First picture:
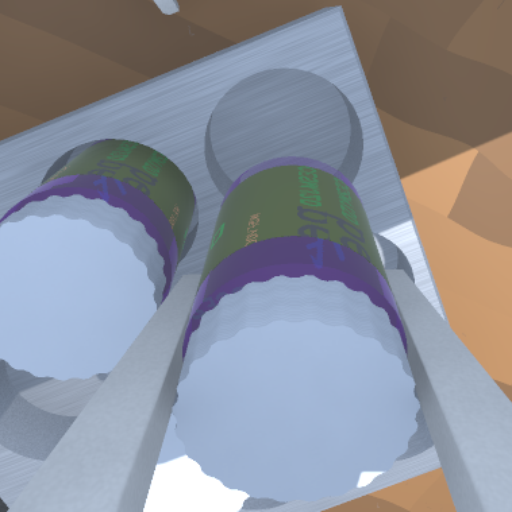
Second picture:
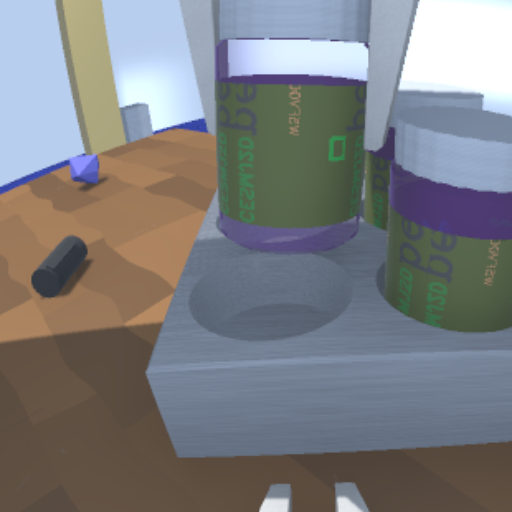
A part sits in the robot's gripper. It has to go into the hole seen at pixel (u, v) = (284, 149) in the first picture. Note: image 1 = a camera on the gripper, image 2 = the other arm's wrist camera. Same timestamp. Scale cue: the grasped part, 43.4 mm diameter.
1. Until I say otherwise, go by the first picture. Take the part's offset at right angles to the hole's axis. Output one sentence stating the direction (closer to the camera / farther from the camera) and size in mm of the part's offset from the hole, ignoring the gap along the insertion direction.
The part is 20 mm farther from the camera.
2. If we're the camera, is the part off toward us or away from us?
away from us
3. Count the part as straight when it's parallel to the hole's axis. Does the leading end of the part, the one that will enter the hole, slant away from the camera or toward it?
toward
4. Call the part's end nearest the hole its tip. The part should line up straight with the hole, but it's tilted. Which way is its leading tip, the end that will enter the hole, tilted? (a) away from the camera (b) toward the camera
b
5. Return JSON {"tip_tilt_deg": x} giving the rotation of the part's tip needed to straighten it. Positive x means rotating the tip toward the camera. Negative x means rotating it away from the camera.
{"tip_tilt_deg": -4}
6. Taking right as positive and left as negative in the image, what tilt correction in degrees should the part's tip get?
-4°
